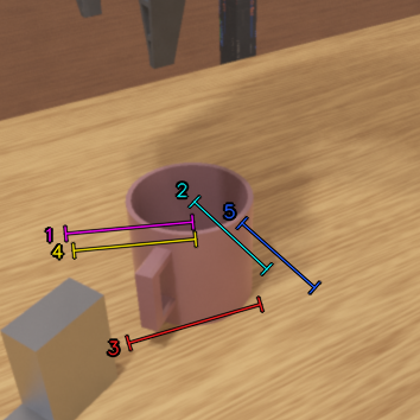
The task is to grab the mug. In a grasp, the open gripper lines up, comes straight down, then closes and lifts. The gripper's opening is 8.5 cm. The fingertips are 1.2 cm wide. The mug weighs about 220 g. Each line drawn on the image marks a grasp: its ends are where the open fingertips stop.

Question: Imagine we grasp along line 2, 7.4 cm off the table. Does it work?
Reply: Yes
